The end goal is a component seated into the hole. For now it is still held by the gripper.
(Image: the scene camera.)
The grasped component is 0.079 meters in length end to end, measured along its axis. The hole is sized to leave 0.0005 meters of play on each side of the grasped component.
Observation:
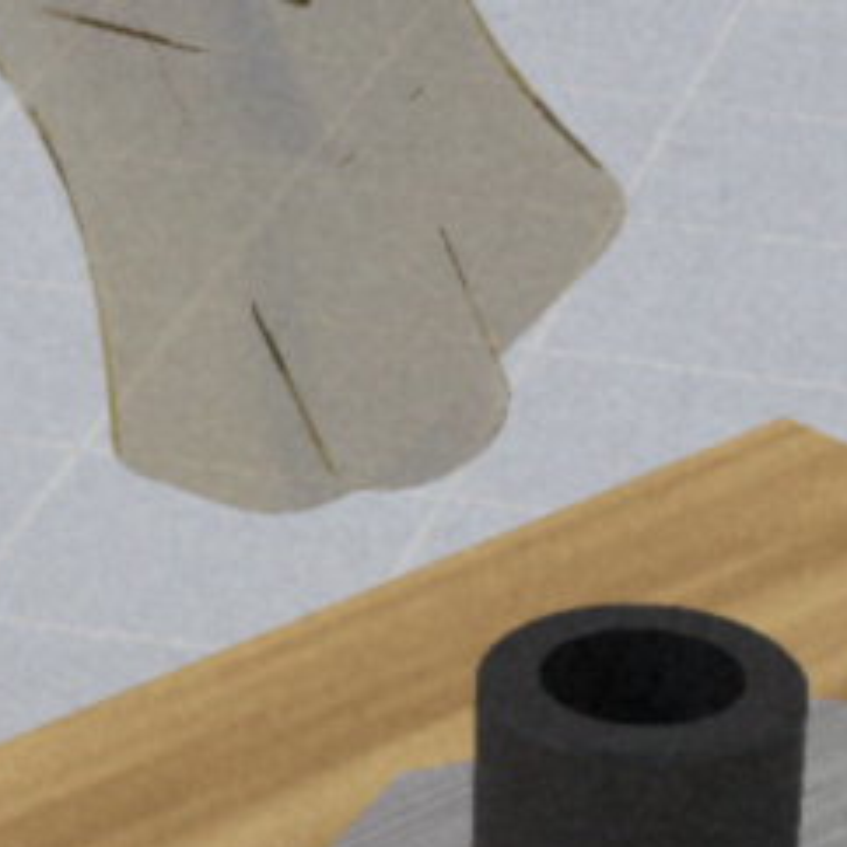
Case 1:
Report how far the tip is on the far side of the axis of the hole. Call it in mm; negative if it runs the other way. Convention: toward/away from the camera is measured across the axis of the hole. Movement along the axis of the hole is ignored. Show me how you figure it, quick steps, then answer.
Tip at (418, 426), hole at (642, 676)
Gap along the axis ≈ 16.8 mm
Pushed straight in, it lands at (413, 707)
Its miss has a component of 38.6 px toward the camera
Scale that way ≈ 8.66 px/mm
Offset = 38.6 / 8.66 = 4.5 mm
=> -4.5

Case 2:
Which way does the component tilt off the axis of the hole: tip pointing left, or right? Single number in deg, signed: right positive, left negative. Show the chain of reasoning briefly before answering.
Tip at (418, 426)
20 mm back along its center line: (282, 125)
If it were straight, that would be at (424, 65)
The difference has a component of 137.7 px left
At about 20.05 px/mm, that's 137.7 / 20.05 = 6.9 mm
Its top leans asin(6.9 / 20) = 20° that way, so its tip points right
=> 20

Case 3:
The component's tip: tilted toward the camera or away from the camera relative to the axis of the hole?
Away

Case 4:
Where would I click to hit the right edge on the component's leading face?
(508, 403)

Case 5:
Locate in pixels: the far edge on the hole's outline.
(641, 628)

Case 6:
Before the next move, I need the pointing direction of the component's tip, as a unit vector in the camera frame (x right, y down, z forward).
[0.30, 0.69, 0.66]

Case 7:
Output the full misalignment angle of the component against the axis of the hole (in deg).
24 deg
